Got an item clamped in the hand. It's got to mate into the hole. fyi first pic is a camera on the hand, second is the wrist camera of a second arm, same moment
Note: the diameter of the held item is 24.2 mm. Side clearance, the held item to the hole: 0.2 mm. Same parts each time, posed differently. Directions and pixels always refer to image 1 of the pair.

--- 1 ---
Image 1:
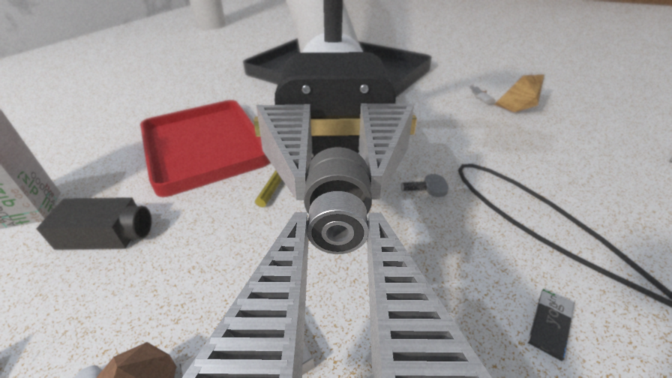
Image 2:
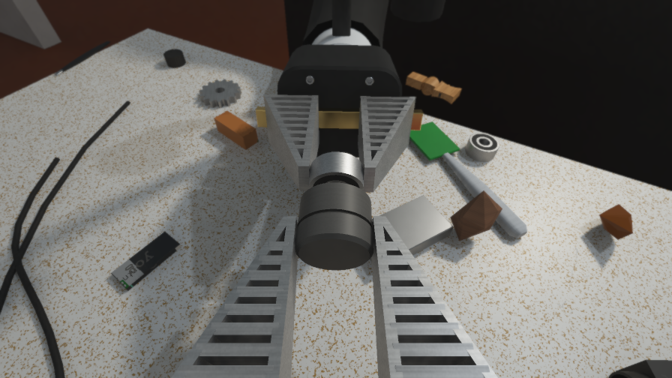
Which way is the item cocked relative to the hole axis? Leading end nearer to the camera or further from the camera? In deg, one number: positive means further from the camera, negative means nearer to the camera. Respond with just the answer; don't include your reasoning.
0

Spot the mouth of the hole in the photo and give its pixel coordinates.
(337,203)

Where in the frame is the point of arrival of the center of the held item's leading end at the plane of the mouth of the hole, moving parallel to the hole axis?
(337,203)

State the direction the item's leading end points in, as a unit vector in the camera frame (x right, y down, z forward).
[0.01, -0.58, 0.81]

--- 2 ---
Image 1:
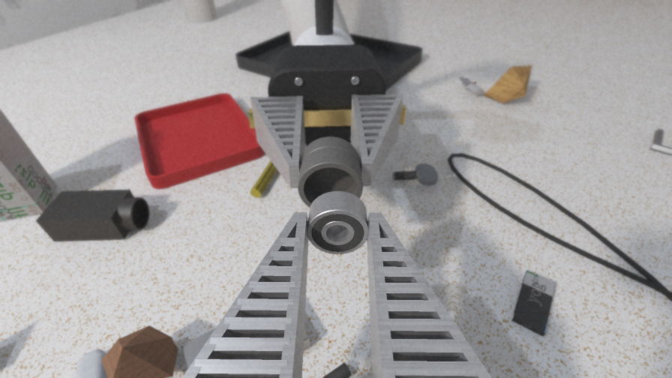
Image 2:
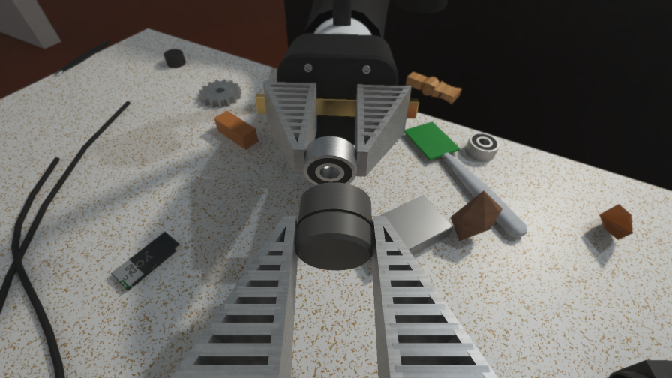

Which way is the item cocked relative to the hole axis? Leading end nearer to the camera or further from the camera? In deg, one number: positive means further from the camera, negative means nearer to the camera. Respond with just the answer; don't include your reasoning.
1

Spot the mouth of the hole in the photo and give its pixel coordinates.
(330,189)

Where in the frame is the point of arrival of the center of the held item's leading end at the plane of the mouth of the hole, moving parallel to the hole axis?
(337,189)

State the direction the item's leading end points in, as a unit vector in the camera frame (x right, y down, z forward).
[0.01, -0.58, 0.81]

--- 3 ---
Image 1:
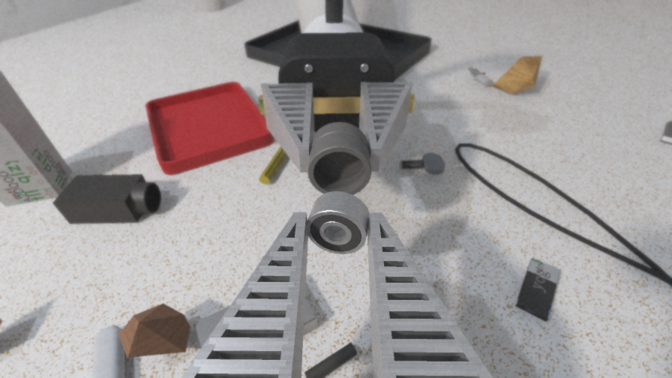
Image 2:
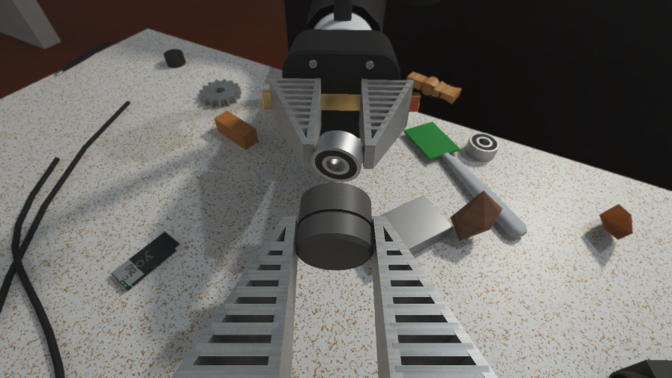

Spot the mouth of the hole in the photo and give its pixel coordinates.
(339,173)

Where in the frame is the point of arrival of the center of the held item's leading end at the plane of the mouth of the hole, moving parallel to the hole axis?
(340,179)

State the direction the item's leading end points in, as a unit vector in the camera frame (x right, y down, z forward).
[0.20, -0.60, 0.77]

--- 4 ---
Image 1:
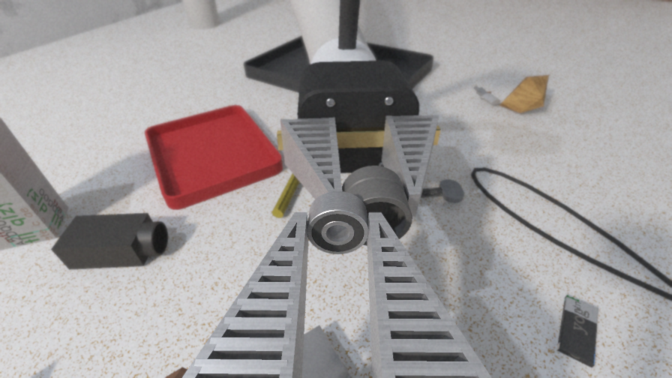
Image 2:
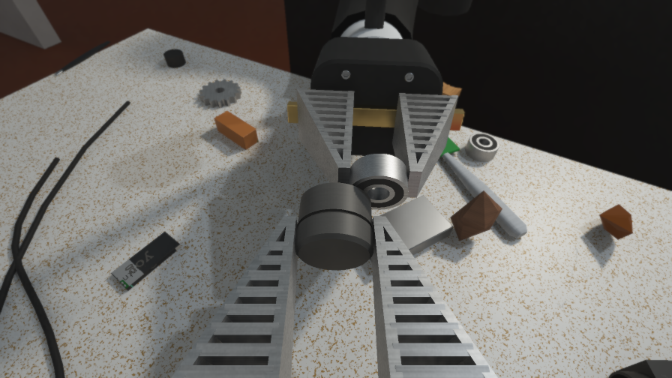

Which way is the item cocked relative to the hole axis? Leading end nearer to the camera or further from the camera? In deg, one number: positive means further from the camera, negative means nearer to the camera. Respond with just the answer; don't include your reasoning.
1

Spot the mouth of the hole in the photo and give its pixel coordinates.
(377,223)

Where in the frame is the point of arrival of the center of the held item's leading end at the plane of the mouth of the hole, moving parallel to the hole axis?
(337,213)

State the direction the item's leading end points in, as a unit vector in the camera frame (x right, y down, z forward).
[0.01, -0.58, 0.81]
